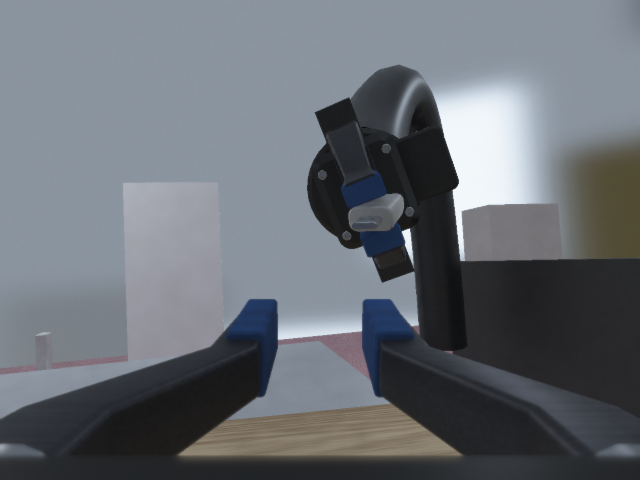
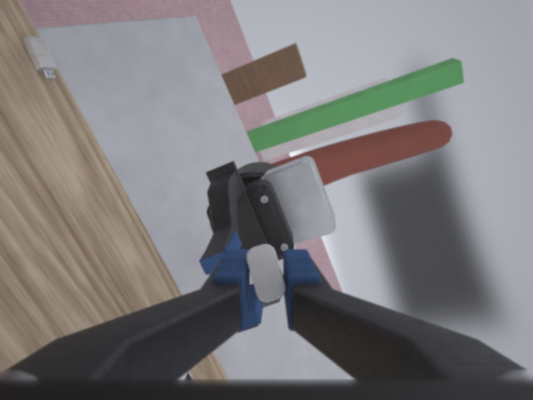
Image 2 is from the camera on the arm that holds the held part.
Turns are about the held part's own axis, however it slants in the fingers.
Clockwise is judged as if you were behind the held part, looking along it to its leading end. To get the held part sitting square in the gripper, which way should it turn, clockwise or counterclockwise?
Clockwise
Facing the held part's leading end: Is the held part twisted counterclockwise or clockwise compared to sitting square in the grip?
Clockwise
